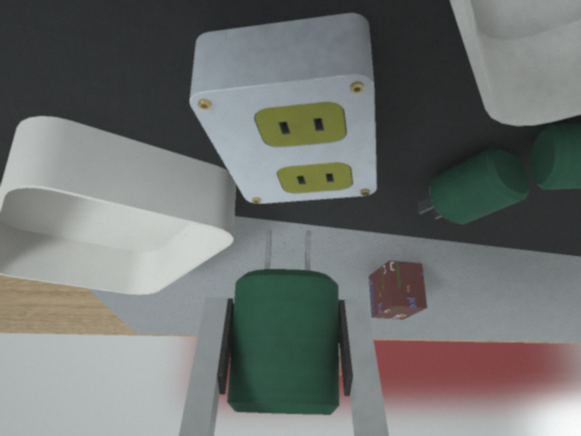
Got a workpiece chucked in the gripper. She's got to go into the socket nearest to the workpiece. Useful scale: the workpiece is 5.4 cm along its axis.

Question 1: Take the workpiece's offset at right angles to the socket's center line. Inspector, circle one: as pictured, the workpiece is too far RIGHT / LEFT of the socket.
Left
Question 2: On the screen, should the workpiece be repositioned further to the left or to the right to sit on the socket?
It should be repositioned further to the right.
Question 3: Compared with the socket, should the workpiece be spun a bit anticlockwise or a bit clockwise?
anticlockwise
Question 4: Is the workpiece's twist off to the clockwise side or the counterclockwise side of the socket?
clockwise
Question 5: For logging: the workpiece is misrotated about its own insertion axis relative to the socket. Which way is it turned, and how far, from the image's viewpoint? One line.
clockwise 11 degrees
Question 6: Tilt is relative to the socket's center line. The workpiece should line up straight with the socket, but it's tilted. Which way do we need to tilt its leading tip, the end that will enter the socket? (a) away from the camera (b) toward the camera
a
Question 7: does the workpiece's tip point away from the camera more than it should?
no
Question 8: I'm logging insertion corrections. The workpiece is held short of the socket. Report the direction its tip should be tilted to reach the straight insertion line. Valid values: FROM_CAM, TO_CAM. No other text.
FROM_CAM
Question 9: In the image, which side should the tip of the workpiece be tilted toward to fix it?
Left
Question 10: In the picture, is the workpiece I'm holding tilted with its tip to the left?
No
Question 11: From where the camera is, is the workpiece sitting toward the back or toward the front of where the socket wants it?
front
